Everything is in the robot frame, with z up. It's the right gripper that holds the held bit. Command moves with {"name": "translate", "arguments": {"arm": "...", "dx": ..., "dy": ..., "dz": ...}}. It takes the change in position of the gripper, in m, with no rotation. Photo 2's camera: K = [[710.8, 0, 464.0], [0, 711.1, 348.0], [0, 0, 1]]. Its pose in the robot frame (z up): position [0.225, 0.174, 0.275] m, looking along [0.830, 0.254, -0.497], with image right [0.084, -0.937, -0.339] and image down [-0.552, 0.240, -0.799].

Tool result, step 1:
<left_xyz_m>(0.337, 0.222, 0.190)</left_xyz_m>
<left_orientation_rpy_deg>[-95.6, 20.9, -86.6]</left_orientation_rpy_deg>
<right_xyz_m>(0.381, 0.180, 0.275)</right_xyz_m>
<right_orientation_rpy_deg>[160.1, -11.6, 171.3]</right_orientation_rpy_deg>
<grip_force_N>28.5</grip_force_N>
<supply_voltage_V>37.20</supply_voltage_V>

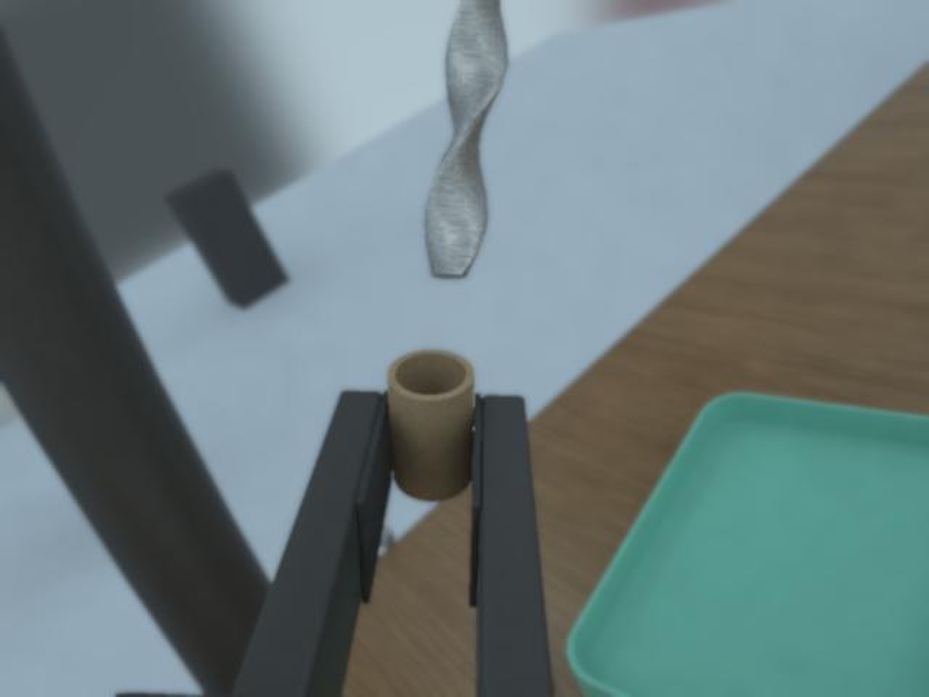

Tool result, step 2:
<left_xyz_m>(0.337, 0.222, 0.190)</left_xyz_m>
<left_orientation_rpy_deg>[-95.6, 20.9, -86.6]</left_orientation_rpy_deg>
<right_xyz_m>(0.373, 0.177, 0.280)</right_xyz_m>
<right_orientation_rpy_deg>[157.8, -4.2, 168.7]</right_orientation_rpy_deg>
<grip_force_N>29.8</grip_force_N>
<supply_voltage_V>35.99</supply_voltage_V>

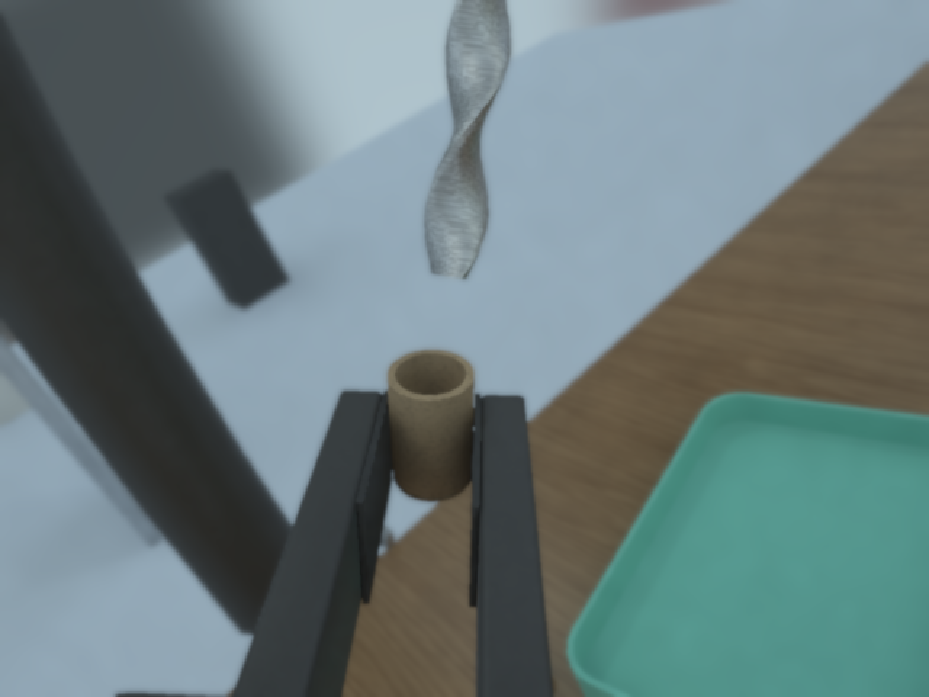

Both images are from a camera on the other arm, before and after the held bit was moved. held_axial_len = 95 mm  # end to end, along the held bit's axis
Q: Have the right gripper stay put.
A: {"name": "translate", "arguments": {"arm": "right", "dx": 0.000, "dy": 0.000, "dz": 0.000}}
